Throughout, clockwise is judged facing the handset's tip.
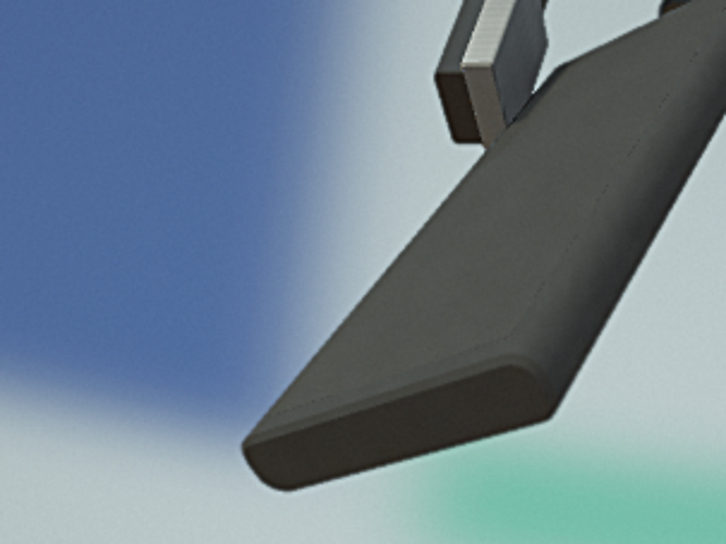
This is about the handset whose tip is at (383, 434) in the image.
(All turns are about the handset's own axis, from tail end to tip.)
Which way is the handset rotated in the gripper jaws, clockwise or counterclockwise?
counterclockwise

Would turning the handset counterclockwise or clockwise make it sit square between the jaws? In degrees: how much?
22° clockwise
